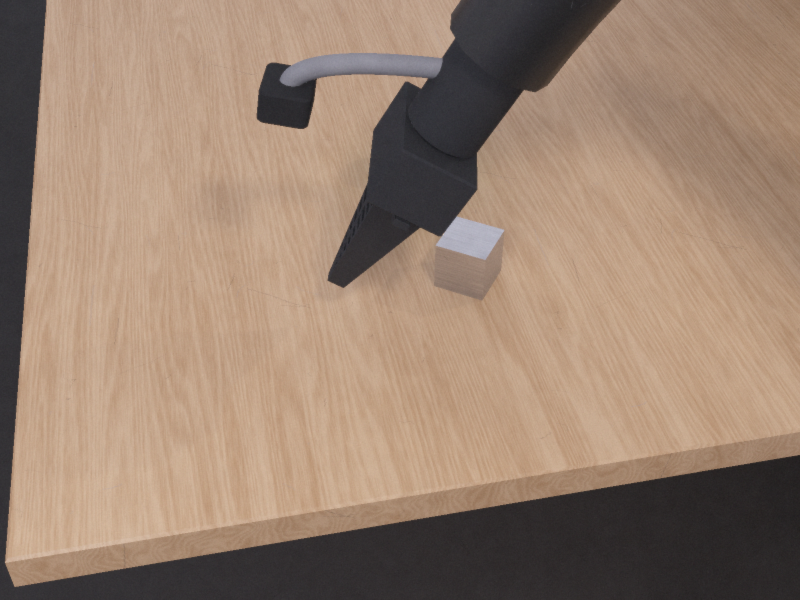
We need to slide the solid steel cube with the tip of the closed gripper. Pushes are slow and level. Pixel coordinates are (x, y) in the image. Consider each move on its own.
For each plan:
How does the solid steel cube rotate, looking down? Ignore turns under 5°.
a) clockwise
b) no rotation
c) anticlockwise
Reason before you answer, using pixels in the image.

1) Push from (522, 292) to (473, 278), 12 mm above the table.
Center of mass: (469, 258)
Looking along the push, its line passes 12 mm left of the center of mass.
Pushing on the left turns it clockwise.
Answer: a

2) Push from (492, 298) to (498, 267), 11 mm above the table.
Center of mass: (469, 258)
Looking along the push, its line passes 23 mm right of the center of mass.
Pushing on the right turns it counterclockwise.
Answer: c

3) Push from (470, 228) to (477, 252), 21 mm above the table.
Center of mass: (469, 258)
Looking along the push, its line passes 8 mm left of the center of mass.
Pushing on the left turns it clockwise.
Answer: a
